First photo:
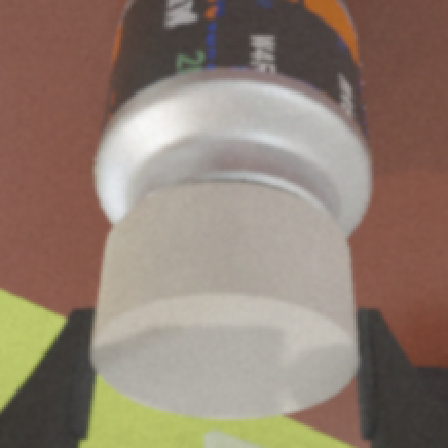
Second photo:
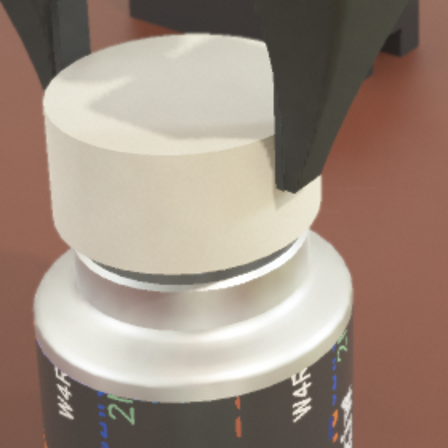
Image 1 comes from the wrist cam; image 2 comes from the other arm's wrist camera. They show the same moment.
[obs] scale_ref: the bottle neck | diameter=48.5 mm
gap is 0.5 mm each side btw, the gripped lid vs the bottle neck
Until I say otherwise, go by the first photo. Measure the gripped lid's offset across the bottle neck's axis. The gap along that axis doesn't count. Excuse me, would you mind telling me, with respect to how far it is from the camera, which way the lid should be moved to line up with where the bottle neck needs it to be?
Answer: Farther from the camera

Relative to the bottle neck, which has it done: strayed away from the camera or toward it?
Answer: toward

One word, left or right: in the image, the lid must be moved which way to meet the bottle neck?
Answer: right

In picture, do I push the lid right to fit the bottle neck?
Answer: Yes
